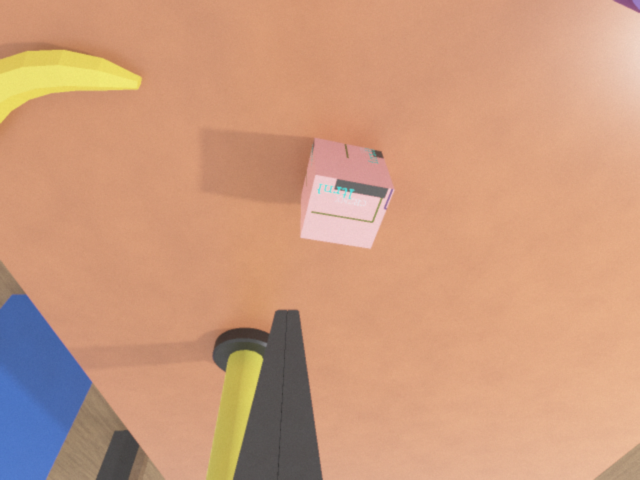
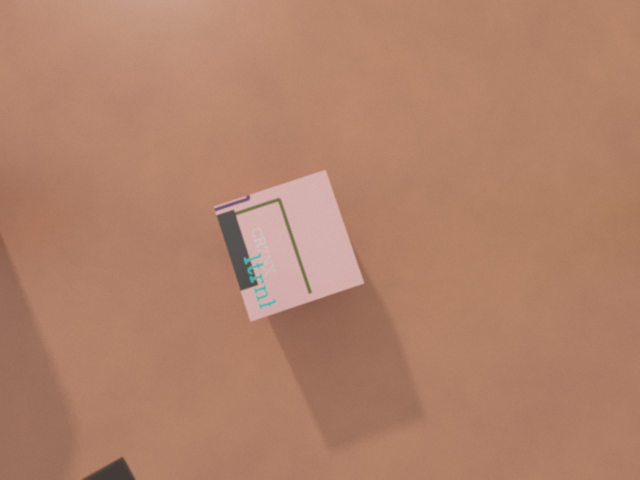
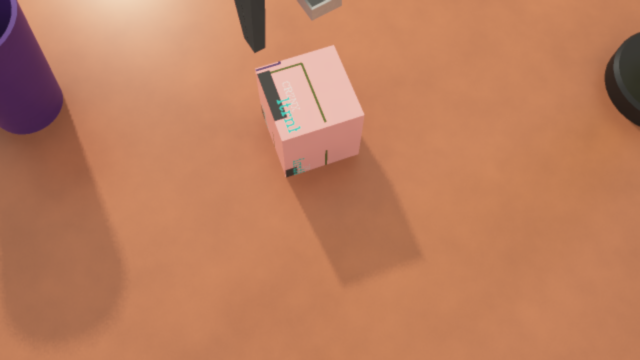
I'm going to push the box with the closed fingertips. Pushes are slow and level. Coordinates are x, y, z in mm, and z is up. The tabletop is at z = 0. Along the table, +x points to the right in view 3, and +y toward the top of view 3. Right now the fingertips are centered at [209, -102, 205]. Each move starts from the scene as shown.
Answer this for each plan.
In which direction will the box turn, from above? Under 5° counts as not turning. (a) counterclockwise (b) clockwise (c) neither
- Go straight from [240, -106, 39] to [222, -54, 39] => b
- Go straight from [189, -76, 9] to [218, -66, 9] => a
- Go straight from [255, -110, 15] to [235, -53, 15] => c
